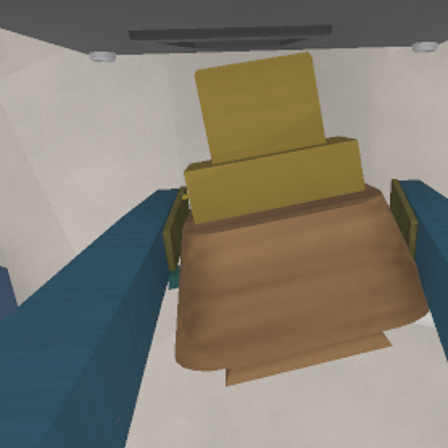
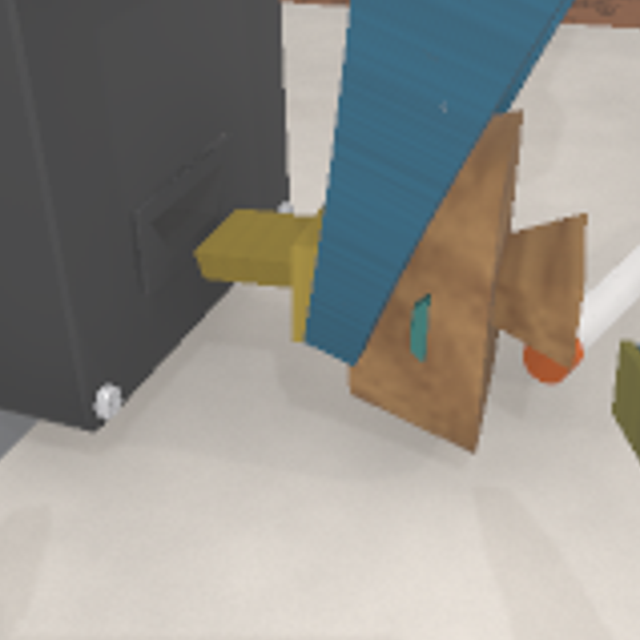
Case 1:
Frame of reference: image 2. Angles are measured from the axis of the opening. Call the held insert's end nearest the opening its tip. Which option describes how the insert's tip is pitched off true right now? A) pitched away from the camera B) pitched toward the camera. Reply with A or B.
B
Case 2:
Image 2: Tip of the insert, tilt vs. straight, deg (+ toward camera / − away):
7.6°
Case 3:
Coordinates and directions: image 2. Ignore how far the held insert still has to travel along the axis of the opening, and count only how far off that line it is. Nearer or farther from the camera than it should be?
farther
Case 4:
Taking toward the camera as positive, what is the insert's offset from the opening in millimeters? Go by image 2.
-6.6 mm
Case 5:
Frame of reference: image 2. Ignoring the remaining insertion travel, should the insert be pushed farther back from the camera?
No.
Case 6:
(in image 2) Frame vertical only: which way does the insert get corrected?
Toward the top
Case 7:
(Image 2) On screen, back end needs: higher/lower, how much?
Lower, 2.8°
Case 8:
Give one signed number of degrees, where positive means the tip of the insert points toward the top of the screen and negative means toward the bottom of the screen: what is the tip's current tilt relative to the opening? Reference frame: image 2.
-2.8
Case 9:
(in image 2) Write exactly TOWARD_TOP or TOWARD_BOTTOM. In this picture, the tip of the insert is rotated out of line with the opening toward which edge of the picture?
TOWARD_BOTTOM
